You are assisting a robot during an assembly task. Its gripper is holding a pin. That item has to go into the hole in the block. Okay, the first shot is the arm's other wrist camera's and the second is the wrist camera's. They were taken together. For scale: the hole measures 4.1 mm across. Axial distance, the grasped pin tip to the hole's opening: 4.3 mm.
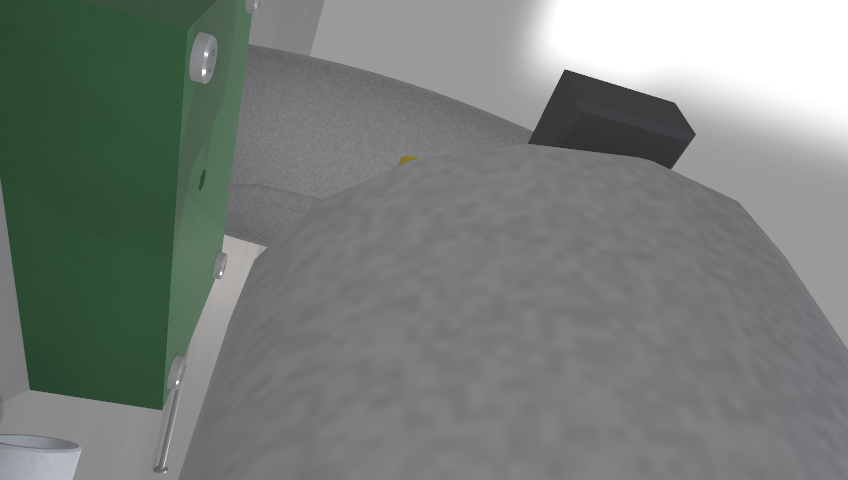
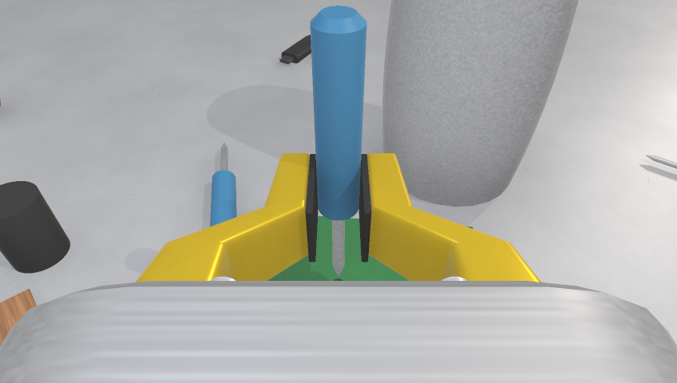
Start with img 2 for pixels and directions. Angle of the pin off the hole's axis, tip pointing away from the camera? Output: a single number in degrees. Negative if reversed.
0
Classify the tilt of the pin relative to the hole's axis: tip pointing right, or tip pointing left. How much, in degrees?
0 degrees
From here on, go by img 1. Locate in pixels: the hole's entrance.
[202, 179]
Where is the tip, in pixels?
[226, 186]
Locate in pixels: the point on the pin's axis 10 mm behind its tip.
[281, 198]
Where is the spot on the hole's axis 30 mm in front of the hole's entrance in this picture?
[364, 217]
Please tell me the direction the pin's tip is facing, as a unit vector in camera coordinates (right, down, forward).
[-0.96, -0.22, -0.20]
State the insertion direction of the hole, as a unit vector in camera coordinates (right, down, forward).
[-0.96, -0.22, -0.20]
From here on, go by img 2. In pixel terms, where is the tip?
[338, 275]
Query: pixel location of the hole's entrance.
[337, 283]
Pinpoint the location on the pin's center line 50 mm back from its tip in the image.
[338, 146]
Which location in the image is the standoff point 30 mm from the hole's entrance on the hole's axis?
[337, 218]
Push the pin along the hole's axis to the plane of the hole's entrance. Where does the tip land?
[338, 283]
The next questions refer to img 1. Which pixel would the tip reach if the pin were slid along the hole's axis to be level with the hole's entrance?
[202, 180]
